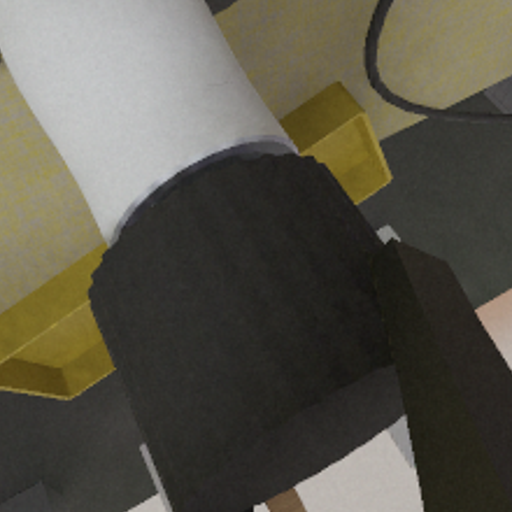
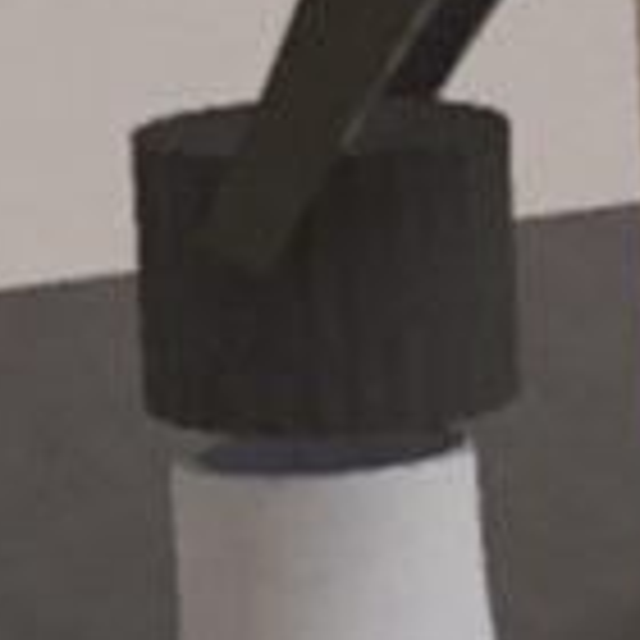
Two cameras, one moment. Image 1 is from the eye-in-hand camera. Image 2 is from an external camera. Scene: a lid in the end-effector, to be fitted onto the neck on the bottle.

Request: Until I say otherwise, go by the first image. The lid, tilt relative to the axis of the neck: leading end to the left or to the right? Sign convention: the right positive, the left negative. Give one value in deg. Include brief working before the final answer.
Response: Leading end at (215, 245)
20 mm back along its center line: (287, 373)
If it were straight, that would be at (289, 373)
The difference has a component of 1.4 px to the left
At about 7.85 px/mm, that's 1.4 / 7.85 = 0.2 mm
Its rear end leans asin(0.2 / 20) = 1° that way, so its leading end points to the right
So: +1
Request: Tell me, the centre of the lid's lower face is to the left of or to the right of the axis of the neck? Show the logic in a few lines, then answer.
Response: Leading end at (215, 245), neck at (210, 210)
Gap along the axis ≈ 5.1 mm
Pushed straight on, it lands at (199, 217)
Its miss has a component of 13.0 px to the left
Scale that way ≈ 6.74 px/mm
Offset = 13.0 / 6.74 = 1.9 mm
So: left
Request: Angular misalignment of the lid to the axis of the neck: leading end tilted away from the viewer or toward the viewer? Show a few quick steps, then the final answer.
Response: If it were straight, the lid would be seen about 68° from end-on
It's seen about 65° from end-on
Its rear end leans 68 - 65 = 3° toward the viewer, so its leading end points away from the viewer
So: away
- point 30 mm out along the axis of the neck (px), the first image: (323, 402)
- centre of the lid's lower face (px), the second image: (332, 398)
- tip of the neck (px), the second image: (321, 449)
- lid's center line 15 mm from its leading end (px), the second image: (325, 256)
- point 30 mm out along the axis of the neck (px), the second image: (299, 163)
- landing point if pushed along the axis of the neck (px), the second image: (335, 446)
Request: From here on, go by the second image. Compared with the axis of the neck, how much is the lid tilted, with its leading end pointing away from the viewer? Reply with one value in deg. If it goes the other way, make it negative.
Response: +2
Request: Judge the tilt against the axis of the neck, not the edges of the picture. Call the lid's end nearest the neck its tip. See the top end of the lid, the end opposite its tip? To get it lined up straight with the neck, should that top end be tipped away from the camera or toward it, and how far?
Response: Away from the camera, 2 degrees.
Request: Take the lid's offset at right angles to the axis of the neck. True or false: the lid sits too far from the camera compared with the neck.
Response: True
